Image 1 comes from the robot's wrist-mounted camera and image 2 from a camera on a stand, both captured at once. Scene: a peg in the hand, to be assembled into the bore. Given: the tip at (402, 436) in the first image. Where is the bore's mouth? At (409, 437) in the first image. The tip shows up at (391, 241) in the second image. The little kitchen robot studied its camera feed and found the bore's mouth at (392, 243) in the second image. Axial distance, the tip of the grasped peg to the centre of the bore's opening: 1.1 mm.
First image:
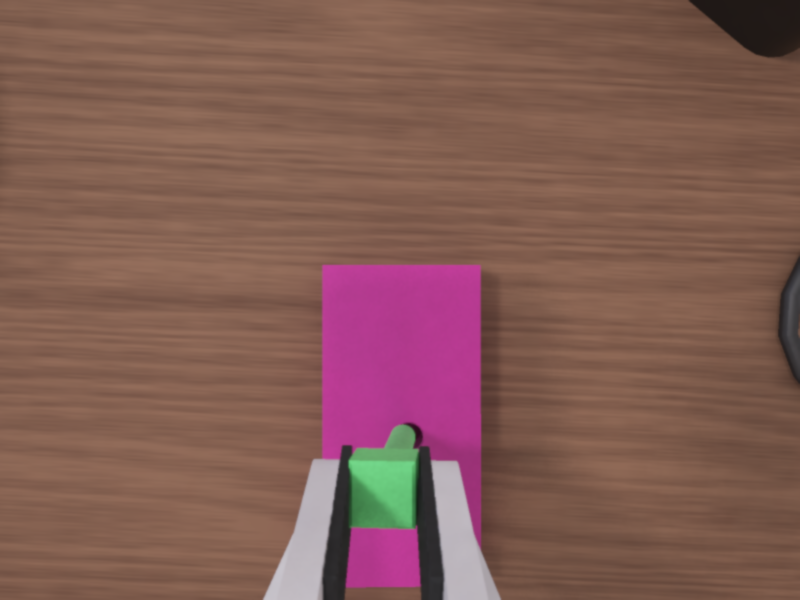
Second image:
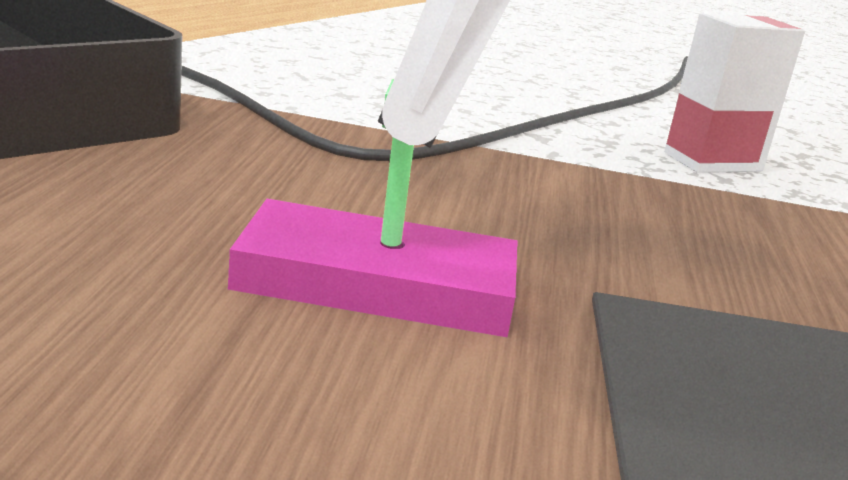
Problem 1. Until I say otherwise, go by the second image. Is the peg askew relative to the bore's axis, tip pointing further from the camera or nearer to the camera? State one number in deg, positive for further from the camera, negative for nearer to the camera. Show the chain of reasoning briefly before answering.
If it were straight, the peg would be seen about 65° from end-on
It's seen about 60° from end-on
Its back end leans 65 - 60 = 5° nearer to the camera, so its tip points further from the camera
Final answer: 5

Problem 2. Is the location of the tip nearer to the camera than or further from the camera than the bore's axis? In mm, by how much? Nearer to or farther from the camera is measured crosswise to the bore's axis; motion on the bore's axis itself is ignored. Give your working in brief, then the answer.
Tip at (391, 241), bore at (392, 243)
Gap along the axis ≈ 1.1 mm
Pushed straight in, it lands at (390, 245)
Its miss has a component of 2.2 px nearer to the camera
Scale that way ≈ 1.67 px/mm
Offset = 2.2 / 1.67 = 1.3 mm
Final answer: nearer, 1.3 mm

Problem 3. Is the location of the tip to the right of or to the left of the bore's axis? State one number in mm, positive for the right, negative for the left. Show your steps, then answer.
Tip at (391, 241), bore at (392, 243)
Gap along the axis ≈ 1.1 mm
Pushed straight in, it lands at (390, 245)
Its miss has a component of 1.6 px to the left
Scale that way ≈ 3.98 px/mm
Offset = 1.6 / 3.98 = 0.4 mm
Final answer: -0.4
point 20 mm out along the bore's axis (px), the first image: (412, 460)
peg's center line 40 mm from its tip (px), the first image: (382, 493)
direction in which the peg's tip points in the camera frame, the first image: [0.08, 0.01, 1.00]
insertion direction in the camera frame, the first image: [-0.02, 0.01, 1.00]
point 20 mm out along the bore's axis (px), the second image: (402, 169)
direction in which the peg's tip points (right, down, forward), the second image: [-0.12, 0.86, 0.50]
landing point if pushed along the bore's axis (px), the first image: (402, 435)
